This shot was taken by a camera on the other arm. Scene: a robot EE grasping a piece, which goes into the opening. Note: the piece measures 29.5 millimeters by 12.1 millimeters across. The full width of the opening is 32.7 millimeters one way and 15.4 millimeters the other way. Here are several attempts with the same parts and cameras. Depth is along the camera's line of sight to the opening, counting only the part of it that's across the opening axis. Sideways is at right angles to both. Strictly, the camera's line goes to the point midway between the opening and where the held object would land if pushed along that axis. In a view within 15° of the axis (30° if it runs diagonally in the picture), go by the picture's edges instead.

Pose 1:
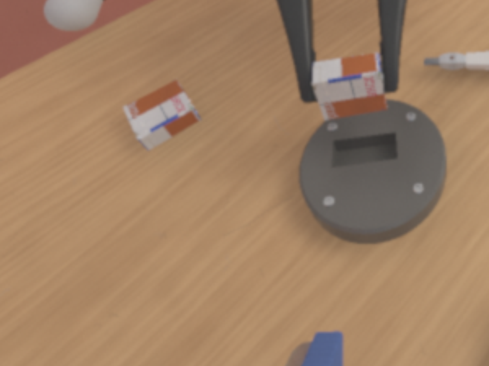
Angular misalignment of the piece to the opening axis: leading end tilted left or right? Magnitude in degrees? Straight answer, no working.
0 degrees
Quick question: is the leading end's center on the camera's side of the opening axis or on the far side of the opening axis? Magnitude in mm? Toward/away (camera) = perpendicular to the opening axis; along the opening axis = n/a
9.0 mm to the far side
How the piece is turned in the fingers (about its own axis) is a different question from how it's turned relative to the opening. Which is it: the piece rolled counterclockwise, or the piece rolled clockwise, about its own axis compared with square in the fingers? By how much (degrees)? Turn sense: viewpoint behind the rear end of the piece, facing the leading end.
3 degrees counterclockwise
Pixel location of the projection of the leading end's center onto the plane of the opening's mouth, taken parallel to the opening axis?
(363, 134)

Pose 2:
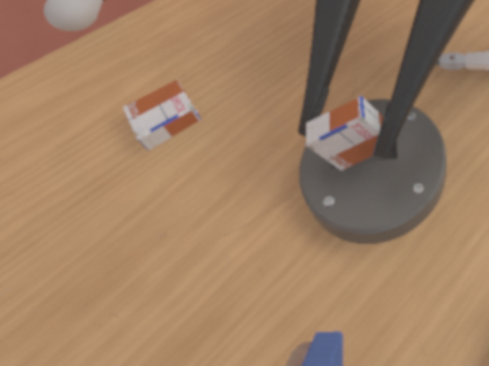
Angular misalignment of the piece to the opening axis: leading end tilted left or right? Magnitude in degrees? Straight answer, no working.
23 degrees right
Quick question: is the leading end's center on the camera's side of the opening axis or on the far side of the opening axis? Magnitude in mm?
5.2 mm to the camera's side
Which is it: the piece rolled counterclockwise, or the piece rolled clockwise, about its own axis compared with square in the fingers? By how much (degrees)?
31 degrees counterclockwise
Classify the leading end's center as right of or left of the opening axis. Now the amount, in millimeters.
1.4 mm right
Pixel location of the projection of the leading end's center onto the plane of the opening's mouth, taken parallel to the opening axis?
(369, 157)

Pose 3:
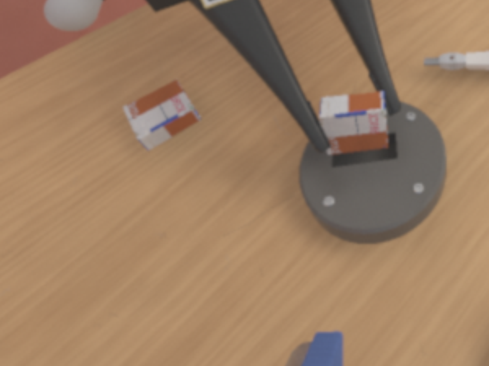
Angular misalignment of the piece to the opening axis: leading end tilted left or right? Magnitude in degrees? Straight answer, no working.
4 degrees left
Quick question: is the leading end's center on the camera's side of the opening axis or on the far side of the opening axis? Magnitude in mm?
2.6 mm to the far side
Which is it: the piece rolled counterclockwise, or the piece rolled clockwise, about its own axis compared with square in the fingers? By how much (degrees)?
24 degrees clockwise
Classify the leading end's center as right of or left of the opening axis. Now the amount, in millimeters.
2.0 mm left
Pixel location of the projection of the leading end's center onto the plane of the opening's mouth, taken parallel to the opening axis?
(359, 146)

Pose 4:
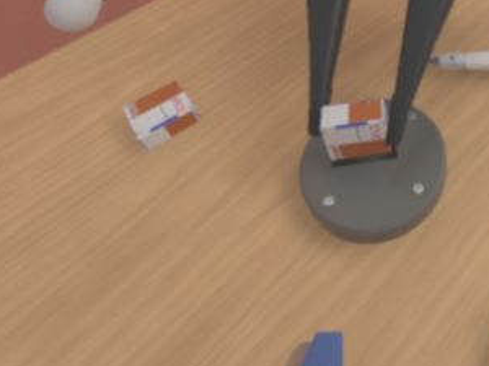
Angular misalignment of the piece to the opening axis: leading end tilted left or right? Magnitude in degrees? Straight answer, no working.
0 degrees
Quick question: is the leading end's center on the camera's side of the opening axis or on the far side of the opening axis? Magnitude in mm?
0.6 mm to the far side
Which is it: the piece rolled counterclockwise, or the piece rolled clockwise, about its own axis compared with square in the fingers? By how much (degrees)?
16 degrees counterclockwise
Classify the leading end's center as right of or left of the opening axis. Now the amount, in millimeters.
0.9 mm left
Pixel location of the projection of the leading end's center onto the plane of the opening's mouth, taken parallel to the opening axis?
(362, 149)

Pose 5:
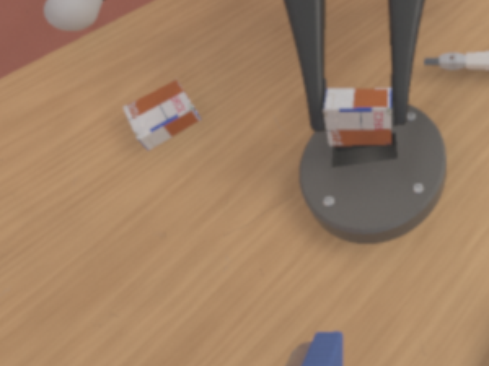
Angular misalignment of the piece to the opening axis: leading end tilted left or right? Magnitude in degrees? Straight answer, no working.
6 degrees left
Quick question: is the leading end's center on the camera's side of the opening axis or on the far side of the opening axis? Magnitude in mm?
1.1 mm to the far side
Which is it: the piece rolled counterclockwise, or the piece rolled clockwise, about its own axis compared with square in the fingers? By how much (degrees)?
4 degrees clockwise
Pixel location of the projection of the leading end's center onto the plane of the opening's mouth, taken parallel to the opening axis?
(364, 147)
